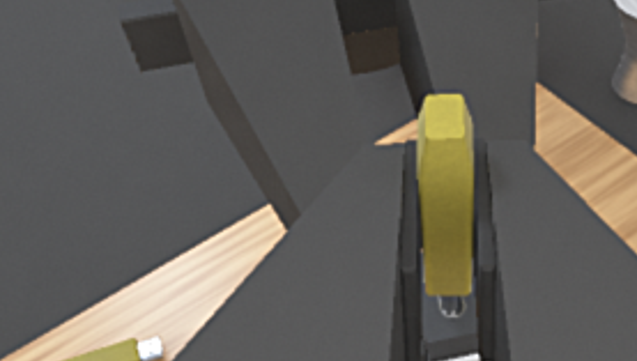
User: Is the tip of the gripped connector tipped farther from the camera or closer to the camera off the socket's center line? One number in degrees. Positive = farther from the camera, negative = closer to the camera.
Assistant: 0
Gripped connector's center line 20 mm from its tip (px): (447, 221)
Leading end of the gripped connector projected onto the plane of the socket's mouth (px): (448, 290)
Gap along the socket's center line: 0 mm
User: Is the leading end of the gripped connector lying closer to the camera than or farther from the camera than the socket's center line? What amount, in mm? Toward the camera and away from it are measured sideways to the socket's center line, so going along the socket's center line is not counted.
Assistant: 0 mm
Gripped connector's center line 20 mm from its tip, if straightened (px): (447, 221)
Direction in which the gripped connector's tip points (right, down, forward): [0.02, 0.54, 0.84]
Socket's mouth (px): (448, 290)
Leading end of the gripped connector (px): (448, 290)
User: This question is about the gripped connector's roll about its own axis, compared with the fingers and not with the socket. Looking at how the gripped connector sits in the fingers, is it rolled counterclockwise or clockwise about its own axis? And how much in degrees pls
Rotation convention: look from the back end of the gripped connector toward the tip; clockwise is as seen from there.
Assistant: 0 degrees
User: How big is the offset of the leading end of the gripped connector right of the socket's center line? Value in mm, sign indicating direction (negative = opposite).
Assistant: 0
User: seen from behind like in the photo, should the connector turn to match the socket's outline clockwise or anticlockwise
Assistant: anticlockwise
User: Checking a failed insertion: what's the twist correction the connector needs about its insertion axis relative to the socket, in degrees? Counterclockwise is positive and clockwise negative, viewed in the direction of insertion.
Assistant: 12°
